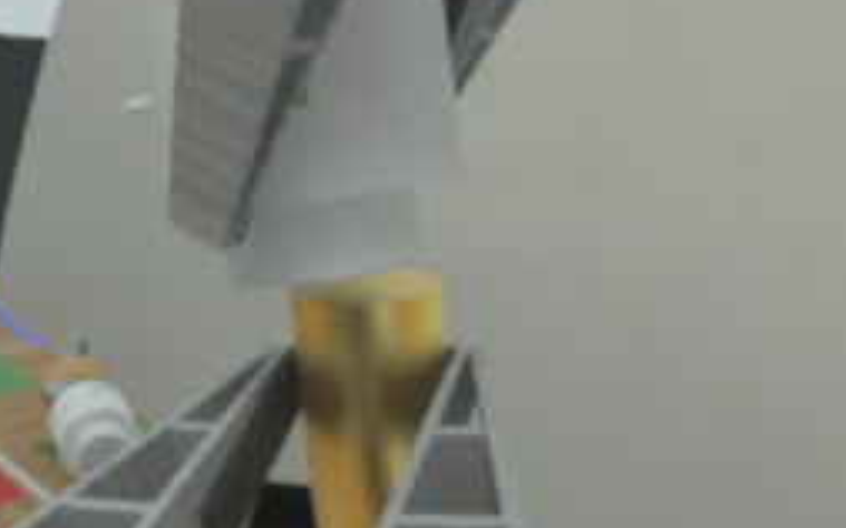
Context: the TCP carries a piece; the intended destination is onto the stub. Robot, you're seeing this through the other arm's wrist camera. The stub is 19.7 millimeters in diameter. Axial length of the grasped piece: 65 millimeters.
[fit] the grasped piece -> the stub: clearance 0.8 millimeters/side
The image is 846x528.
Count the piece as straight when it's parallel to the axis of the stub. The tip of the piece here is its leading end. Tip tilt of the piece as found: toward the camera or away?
As found, the tip is tilted 6° toward the camera.

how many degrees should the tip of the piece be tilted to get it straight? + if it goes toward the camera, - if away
-6°

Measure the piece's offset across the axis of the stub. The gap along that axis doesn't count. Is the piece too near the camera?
Yes

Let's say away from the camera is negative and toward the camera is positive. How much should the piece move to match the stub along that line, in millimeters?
-4.7 mm

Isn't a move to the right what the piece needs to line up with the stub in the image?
Yes

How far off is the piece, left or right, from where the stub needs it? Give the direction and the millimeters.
4.2 mm left

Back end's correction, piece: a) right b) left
a
